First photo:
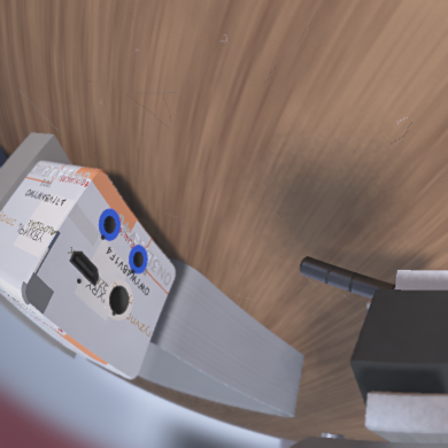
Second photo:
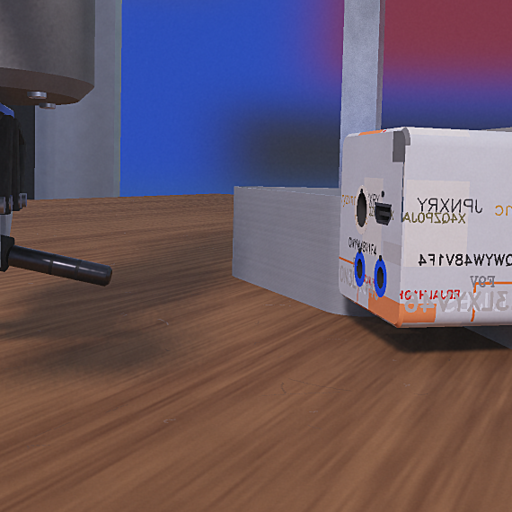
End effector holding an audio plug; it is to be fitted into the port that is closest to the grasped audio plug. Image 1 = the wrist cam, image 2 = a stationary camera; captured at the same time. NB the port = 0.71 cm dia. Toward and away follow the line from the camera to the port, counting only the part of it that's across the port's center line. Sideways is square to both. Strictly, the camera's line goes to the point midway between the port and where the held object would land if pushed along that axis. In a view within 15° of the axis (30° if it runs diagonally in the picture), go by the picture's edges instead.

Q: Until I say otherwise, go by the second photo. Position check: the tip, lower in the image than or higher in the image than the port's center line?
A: Higher
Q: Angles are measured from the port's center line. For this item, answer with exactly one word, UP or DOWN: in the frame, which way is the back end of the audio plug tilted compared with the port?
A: UP
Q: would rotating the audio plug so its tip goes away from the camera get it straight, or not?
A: yes
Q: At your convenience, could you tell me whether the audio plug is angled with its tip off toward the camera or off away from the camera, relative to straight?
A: Toward
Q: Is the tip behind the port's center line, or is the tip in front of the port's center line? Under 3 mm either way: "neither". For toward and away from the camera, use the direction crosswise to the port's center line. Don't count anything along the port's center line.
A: Behind
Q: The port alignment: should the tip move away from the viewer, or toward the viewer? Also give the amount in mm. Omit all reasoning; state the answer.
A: Toward, 5.1 mm
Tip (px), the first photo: (302, 264)
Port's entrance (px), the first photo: (109, 224)
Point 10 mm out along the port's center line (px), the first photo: (125, 228)
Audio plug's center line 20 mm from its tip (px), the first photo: (362, 285)
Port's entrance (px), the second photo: (380, 277)
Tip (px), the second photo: (110, 276)
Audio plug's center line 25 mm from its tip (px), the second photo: (25, 258)
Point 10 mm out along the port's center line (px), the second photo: (350, 277)
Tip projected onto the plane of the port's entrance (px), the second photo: (375, 275)
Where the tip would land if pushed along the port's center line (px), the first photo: (116, 233)
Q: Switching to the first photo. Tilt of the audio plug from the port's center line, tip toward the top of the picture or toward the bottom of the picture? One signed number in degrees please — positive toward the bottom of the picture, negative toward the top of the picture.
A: -14.8
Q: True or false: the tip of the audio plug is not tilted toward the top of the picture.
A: False
